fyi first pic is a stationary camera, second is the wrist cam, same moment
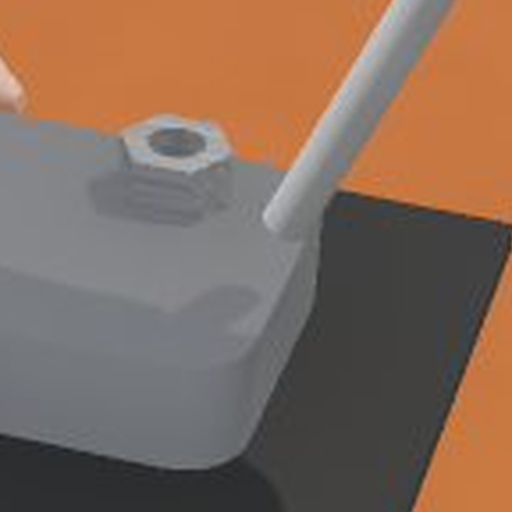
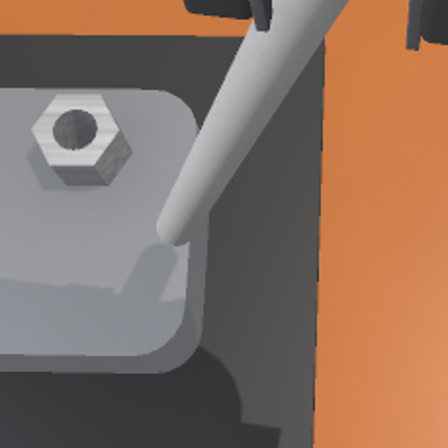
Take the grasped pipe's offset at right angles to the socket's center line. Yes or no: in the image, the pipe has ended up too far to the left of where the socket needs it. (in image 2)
No
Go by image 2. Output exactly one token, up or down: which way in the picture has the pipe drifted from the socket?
down
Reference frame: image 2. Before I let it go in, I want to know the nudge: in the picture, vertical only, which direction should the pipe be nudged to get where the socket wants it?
Up
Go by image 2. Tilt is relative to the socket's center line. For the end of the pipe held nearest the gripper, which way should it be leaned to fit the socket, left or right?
left
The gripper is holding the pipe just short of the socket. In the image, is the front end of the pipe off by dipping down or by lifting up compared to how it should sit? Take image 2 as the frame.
up
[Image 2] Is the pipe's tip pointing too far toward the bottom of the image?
No
